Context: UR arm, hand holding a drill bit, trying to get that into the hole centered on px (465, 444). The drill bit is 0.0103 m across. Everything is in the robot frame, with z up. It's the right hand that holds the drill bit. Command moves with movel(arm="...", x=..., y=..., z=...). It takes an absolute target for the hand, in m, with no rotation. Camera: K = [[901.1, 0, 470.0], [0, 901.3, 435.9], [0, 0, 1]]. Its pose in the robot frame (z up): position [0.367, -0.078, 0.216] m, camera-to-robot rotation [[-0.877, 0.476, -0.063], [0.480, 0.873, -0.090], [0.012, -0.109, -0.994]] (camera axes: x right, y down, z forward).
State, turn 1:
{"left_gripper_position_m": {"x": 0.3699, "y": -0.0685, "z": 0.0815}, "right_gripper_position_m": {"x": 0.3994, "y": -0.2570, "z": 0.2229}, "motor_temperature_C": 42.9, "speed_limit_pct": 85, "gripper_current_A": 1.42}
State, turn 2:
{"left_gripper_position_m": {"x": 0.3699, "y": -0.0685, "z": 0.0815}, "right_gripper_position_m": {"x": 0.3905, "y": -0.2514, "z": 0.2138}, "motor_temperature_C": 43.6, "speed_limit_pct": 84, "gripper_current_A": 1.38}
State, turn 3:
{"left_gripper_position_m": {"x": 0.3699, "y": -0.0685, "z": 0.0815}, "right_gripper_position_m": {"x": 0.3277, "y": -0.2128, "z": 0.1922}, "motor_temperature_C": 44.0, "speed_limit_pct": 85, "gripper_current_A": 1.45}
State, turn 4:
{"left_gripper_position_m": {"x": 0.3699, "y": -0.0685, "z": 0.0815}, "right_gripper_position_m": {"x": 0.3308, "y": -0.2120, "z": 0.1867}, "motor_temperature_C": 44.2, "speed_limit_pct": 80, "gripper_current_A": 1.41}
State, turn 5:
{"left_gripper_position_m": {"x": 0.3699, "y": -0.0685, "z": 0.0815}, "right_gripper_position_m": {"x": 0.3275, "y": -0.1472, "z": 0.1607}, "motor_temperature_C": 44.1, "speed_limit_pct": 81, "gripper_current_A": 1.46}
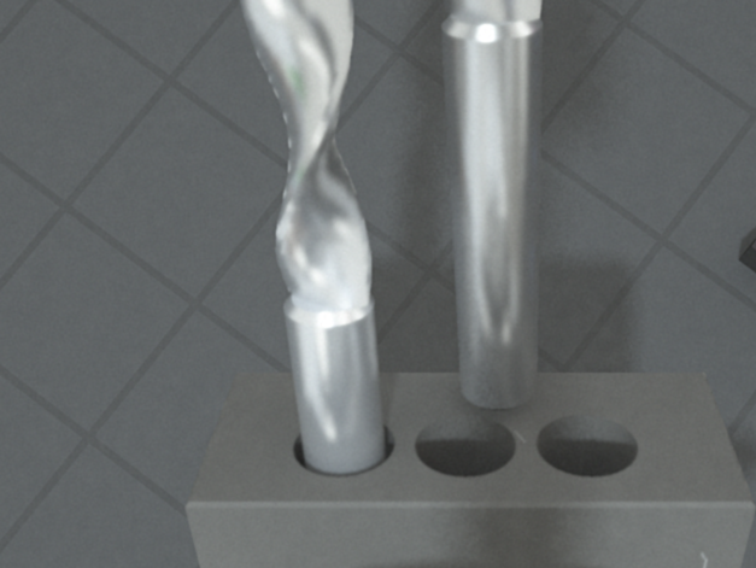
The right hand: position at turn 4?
{"x": 0.3308, "y": -0.2120, "z": 0.1867}

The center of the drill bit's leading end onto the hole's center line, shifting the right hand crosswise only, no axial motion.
movel(arm="right", x=0.3347, y=-0.1434, z=0.1678)
